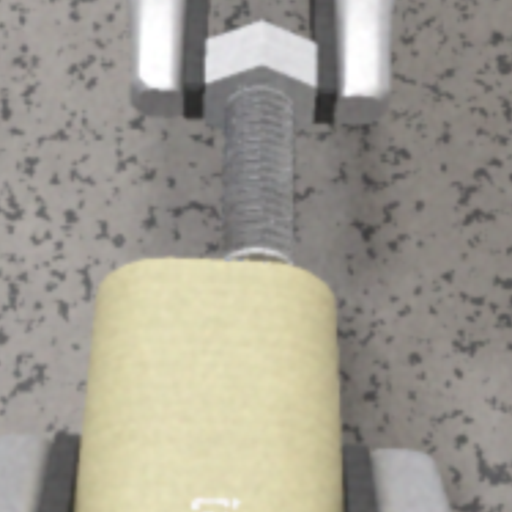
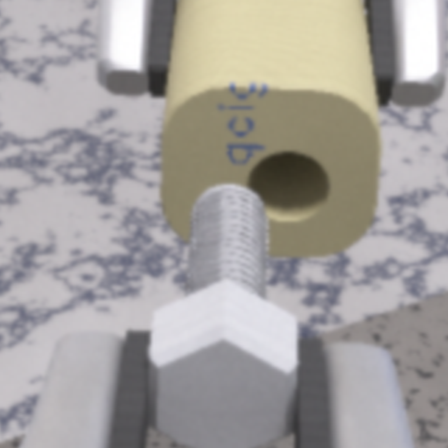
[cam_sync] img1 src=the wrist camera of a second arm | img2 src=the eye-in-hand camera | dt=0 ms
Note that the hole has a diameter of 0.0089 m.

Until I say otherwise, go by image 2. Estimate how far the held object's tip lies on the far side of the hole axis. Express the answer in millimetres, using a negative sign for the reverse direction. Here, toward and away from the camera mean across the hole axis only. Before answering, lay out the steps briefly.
Image 2: leading end at [229, 216], hole at [288, 186]
Image 1: leading end at [257, 272], hole at [194, 330]
Let g be the gap along the axis, d the offset away from image 2's camera, and s the offset to the right in image 2
s ≈ -6.2 mm
In image 2 it looks 2.9 mm out along the axis: 0.56 g + 0.83 d + 0.03 s = 2.9
In image 1 it looks 6.1 mm out along the axis: 0.84 g - 0.55 d + 0.01 s = 6.1
Solving: g = 6.8 mm, d = -0.9 mm
Answer: -0.9

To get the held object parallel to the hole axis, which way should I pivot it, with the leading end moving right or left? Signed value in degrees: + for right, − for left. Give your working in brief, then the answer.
Leading end at [229, 216]
20 mm back along its center line: [224, 335]
If it were straight, that would be at [224, 347]
The difference has a component of 0.1 px right
At about 11.07 px/mm, that's 0.1 / 11.07 = 0.0 mm
Its back end leans asin(0.0 / 20) = 0° that way
Answer: 0

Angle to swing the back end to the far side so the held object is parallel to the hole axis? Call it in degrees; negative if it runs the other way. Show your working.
Leading end at [229, 216]
20 mm back along its center line: [224, 335]
If it were straight, that would be at [224, 347]
The difference has a component of 11.5 px to the near side
At about 8.91 px/mm, that's 11.5 / 8.91 = 1.3 mm
Its back end leans asin(1.3 / 20) = 4° that way, so its leading end points to the far side
Answer: +4

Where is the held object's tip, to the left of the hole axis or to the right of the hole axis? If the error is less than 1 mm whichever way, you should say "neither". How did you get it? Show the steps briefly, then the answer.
Leading end at [229, 216], hole at [288, 186]
Gap along the axis ≈ 6.8 mm
Pushed straight in, it lands at [230, 179]
Its miss has a component of 57.8 px left
Scale that way ≈ 9.32 px/mm
Offset = 57.8 / 9.32 = 6.2 mm
Answer: left

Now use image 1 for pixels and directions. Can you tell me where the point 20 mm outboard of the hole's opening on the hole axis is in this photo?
[201, 175]

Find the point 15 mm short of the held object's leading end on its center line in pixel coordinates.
[258, 154]

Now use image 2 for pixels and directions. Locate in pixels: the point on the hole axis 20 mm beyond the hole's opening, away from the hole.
[291, 307]

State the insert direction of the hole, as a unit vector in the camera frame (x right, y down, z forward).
[0.04, -0.38, 0.92]

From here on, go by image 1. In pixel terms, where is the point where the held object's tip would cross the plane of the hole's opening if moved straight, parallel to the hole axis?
[256, 329]
